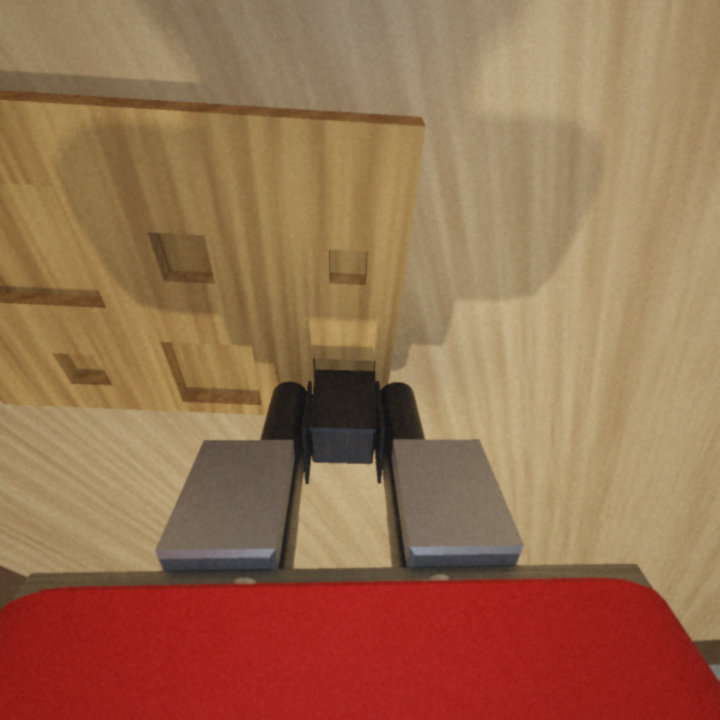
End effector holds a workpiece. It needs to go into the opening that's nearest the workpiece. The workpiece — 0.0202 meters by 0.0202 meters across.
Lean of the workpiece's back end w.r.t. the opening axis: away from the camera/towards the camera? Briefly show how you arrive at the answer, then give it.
If it were straight, the workpiece would be seen about 47° from end-on
It's seen about 51° from end-on
Its back end leans 51 - 47 = 4° away from the camera, so its leading end points towards the camera
Final answer: away

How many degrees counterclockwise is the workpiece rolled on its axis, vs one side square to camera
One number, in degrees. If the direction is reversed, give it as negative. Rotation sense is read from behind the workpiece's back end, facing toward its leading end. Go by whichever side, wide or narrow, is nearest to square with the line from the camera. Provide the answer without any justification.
+2

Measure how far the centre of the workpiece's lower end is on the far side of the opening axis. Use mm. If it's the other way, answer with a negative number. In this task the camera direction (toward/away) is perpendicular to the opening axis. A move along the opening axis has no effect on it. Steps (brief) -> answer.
Leading end at (345, 387), opening at (343, 381)
Gap along the axis ≈ 2.1 mm
Pushed straight in, it lands at (345, 383)
Its miss has a component of 1.5 px away from the camera
Scale that way ≈ 1.93 px/mm
Offset = 1.5 / 1.93 = 0.8 mm
Final answer: +0.8

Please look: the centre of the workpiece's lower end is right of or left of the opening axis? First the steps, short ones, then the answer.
Leading end at (345, 387), opening at (343, 381)
Gap along the axis ≈ 2.1 mm
Pushed straight in, it lands at (345, 383)
Its miss has a component of 2.1 px right
Scale that way ≈ 2.78 px/mm
Offset = 2.1 / 2.78 = 0.8 mm
Final answer: right

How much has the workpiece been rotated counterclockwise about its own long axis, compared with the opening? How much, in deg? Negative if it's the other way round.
+1

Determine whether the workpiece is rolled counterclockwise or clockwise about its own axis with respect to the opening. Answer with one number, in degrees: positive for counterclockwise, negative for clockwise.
+1

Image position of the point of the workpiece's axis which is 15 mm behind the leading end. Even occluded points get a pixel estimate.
(343, 422)

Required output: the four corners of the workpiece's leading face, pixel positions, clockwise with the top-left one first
(318, 369), (372, 370), (369, 403), (320, 402)

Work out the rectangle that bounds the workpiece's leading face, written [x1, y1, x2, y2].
[318, 369, 372, 403]

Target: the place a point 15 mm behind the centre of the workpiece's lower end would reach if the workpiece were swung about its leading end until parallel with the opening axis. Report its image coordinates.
(343, 420)
